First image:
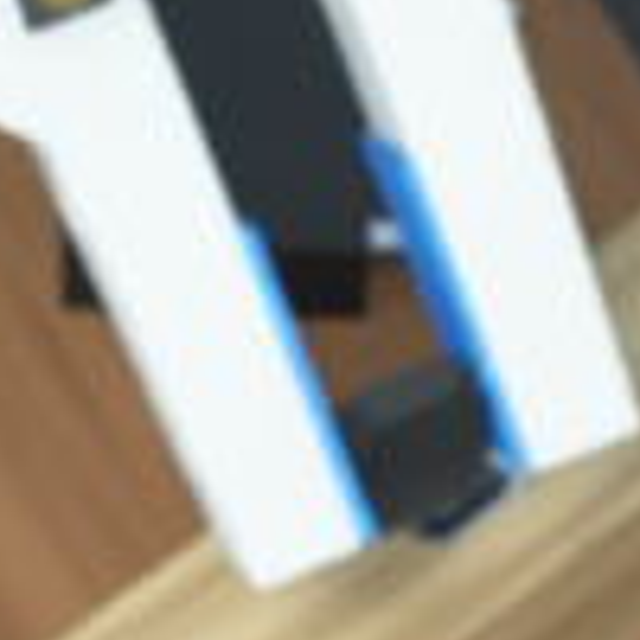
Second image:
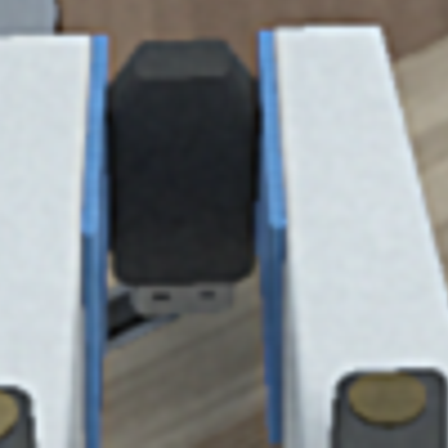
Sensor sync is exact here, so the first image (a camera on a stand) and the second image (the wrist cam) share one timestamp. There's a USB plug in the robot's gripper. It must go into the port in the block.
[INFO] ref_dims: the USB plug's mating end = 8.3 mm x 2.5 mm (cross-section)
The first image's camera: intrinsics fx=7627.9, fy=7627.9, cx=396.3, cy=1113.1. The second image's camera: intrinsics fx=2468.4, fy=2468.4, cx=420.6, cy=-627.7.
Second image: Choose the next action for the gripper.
Swing the USB plug's rear end 10 deg left and 20 deg down in the image, pivoting on its tip. Roll it 20 deg counterclockwise, as seen from its rear end. Move the USB plug 4.6 mm left. Then push it straight in.
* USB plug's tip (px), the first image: (410, 511)
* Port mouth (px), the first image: (464, 501)
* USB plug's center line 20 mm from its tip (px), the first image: (410, 444)
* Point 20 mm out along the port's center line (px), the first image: (479, 342)
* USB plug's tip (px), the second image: (183, 301)
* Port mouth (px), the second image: (131, 309)
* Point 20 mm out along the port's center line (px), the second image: (73, 270)
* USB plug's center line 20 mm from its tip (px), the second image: (183, 170)
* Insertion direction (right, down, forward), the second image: [0.12, 0.48, 0.87]
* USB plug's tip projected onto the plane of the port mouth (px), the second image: (186, 303)
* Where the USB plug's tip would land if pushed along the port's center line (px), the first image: (410, 520)
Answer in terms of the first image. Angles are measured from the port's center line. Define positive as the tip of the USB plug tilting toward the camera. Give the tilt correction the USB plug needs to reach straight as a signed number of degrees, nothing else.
22
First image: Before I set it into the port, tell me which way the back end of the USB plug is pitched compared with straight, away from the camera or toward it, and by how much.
Toward the camera by 22°
